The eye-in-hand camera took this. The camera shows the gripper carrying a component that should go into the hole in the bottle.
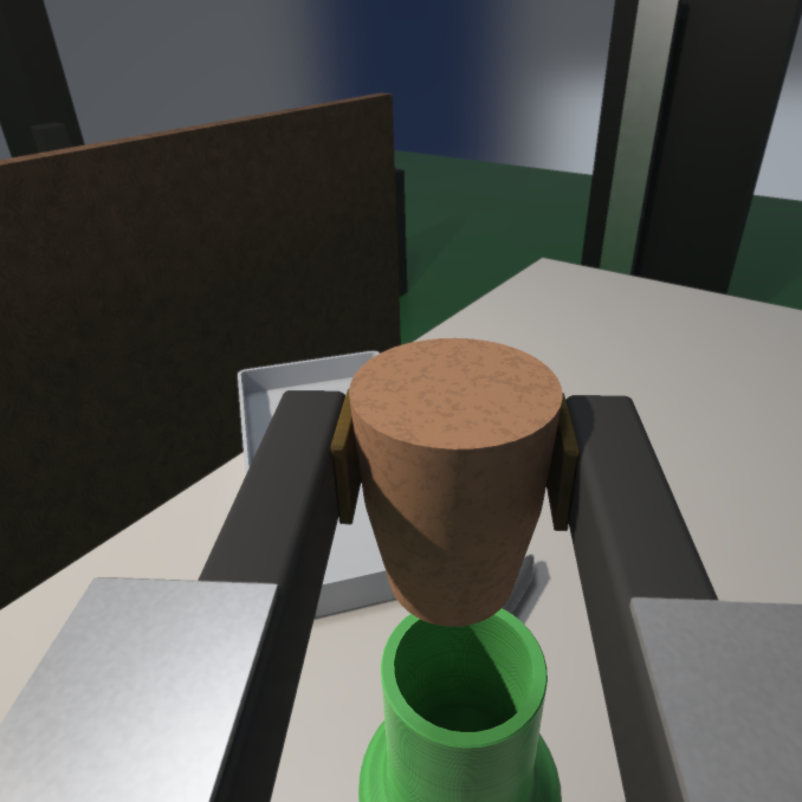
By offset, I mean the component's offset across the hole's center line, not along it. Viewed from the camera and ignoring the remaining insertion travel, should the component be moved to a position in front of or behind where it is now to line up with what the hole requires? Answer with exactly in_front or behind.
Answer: behind

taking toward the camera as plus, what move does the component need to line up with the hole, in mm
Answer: -3.9 mm

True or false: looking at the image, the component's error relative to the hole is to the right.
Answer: False
